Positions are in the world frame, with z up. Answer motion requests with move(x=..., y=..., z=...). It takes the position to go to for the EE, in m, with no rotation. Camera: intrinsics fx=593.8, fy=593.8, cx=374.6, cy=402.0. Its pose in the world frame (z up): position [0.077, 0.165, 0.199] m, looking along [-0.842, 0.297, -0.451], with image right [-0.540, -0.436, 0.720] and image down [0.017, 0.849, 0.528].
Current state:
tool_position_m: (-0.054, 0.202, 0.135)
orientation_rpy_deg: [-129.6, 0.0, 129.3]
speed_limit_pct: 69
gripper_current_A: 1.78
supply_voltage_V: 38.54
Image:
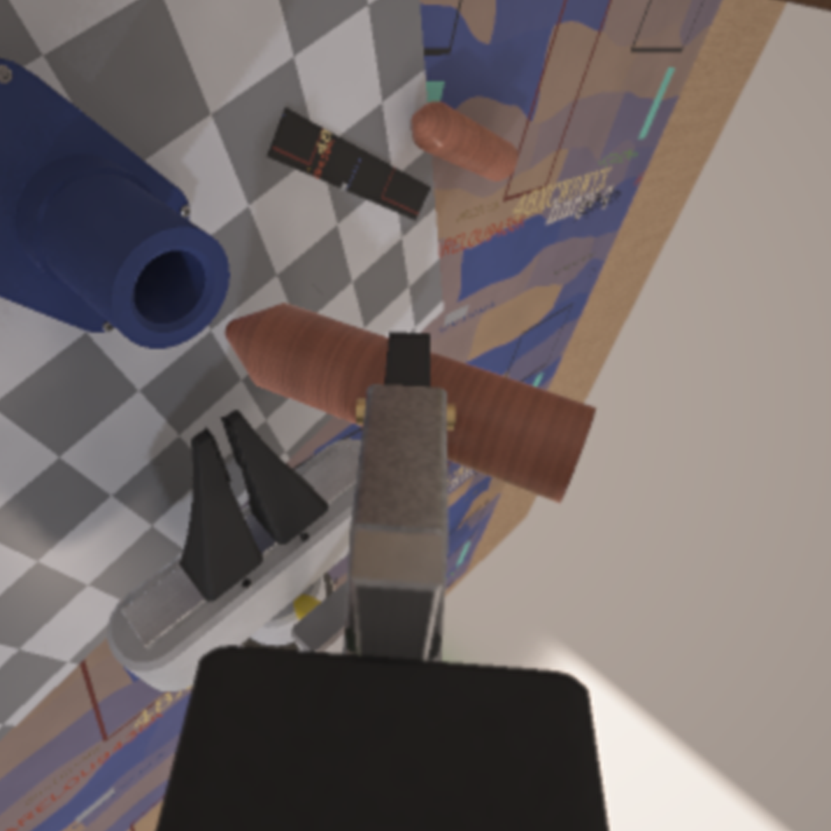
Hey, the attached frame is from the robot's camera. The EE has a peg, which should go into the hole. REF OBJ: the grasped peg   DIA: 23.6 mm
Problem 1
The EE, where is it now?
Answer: (-0.054, 0.202, 0.135)
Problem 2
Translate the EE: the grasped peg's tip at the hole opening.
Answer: move(x=-0.054, y=0.203, z=0.108)
